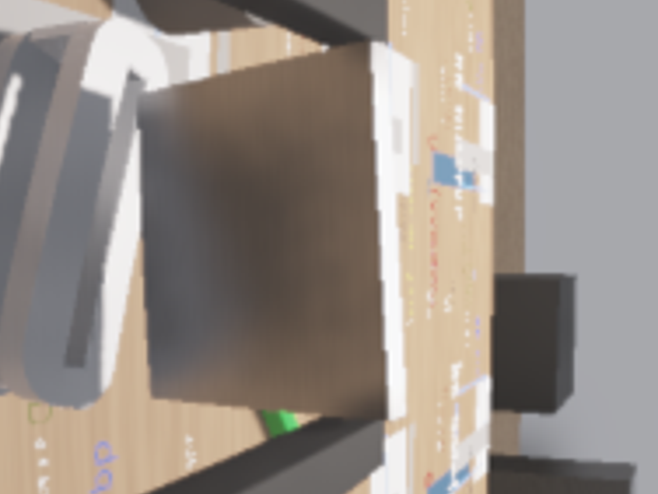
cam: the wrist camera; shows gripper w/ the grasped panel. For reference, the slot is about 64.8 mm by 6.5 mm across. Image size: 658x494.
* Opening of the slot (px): (106, 212)
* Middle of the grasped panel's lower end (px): (149, 245)
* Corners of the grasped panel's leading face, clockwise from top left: (136, 93), (153, 96), (166, 394), (149, 398)
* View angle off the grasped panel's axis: 41 degrees
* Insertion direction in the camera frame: [-0.93, -0.01, 0.37]
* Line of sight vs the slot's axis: 51 degrees
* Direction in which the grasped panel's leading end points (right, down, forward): [-0.83, 0.06, 0.56]
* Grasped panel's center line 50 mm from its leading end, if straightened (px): (372, 250)
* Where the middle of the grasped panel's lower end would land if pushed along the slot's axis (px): (118, 244)
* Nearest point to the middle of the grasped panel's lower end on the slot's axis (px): (137, 212)

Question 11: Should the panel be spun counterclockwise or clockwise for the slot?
Clockwise

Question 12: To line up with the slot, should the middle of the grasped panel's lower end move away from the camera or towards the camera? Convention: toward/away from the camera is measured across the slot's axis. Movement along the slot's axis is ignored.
Towards

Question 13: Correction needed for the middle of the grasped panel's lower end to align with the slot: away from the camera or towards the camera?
Towards

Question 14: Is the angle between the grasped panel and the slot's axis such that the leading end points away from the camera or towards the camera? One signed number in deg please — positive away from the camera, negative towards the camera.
12

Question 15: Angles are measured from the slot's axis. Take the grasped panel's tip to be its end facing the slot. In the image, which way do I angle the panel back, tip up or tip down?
Tip up

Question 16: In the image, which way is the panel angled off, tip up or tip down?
Tip down
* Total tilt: 13 degrees
